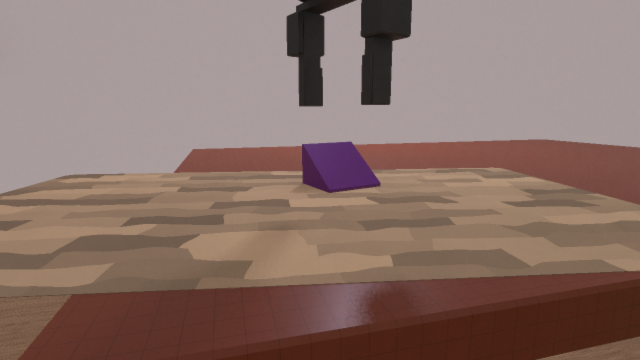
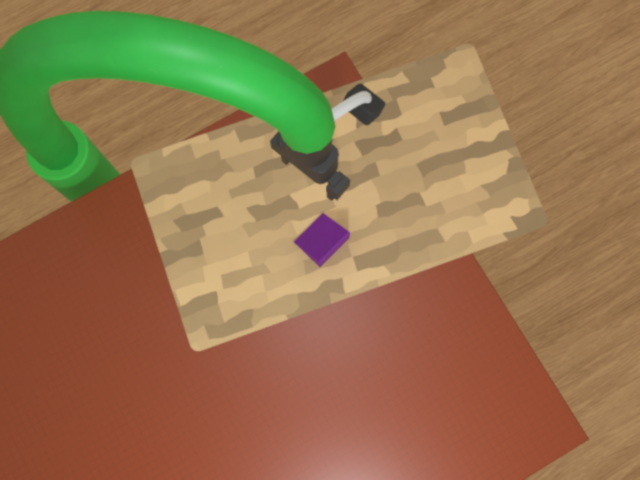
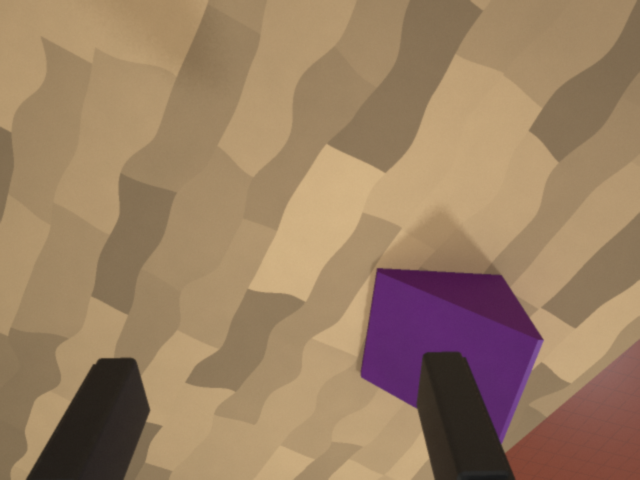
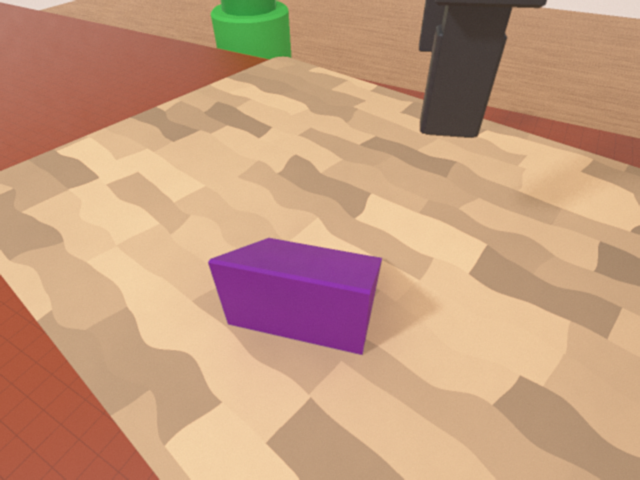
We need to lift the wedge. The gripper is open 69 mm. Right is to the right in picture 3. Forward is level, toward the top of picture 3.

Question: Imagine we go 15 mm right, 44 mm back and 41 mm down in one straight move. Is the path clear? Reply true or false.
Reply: true
